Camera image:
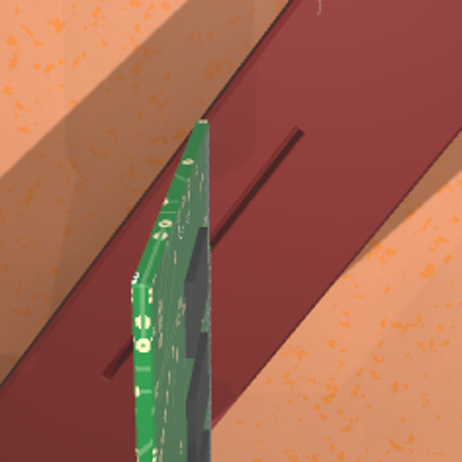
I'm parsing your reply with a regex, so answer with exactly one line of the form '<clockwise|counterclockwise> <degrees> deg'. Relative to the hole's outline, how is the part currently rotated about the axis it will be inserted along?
counterclockwise 36 deg
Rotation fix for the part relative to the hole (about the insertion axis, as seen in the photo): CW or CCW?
CW
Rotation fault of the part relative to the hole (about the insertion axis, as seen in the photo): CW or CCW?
CCW
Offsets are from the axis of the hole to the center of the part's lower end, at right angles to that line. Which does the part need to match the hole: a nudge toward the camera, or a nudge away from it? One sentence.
It needs a nudge away from the camera.
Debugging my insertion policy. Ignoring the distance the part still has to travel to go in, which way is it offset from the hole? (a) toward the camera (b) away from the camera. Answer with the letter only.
a
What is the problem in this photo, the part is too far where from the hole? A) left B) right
B
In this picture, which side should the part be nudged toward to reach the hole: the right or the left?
It should be nudged toward the left.
